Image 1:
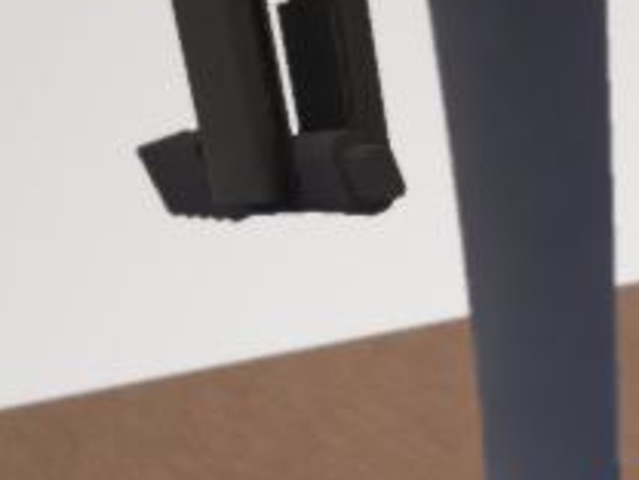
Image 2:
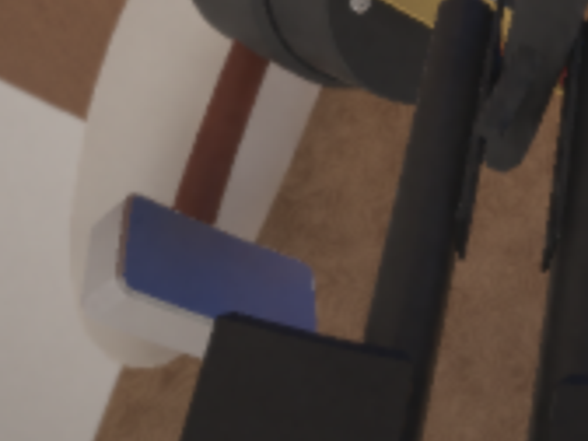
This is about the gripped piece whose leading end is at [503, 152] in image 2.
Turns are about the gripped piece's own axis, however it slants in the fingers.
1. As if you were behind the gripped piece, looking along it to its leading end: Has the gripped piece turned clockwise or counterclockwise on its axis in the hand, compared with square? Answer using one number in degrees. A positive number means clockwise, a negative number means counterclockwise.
17
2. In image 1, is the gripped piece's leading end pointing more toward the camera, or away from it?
Toward
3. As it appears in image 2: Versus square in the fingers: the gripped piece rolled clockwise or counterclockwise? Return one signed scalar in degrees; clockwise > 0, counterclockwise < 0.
17
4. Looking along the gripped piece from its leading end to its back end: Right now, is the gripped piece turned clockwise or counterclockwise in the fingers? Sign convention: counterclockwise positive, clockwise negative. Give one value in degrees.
17
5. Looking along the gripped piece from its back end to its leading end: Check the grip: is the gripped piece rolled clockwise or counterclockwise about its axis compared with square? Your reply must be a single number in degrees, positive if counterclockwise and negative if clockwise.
-17
